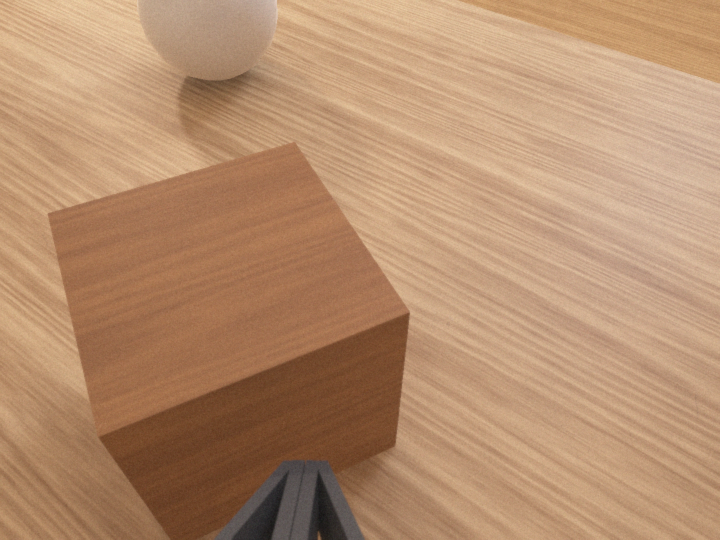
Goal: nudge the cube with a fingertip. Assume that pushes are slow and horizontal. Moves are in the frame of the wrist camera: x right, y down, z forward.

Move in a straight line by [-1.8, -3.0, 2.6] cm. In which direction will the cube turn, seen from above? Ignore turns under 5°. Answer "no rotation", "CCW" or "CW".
no rotation
